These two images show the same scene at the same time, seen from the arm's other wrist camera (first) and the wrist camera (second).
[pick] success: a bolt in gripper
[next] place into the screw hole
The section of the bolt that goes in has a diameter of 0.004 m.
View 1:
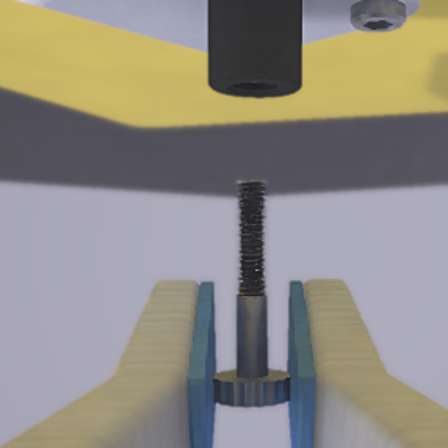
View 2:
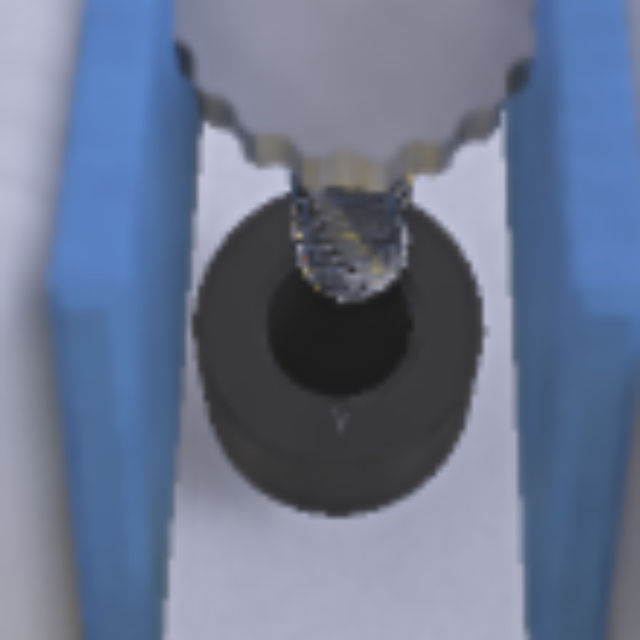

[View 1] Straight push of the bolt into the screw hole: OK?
Yes. It's lined up and straight, so push it straight in.
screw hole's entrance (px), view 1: [255, 89]
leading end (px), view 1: [251, 181]
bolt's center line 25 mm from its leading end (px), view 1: [252, 390]
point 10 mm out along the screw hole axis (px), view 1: [255, 173]
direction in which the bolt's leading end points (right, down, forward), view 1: [0.00, -1.00, -0.01]
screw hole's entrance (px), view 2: [338, 321]
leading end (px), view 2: [351, 245]
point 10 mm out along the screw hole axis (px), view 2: [339, 254]
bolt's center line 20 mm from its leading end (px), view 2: [354, 53]
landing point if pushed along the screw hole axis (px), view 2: [349, 319]
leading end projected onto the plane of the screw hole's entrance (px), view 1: [251, 89]
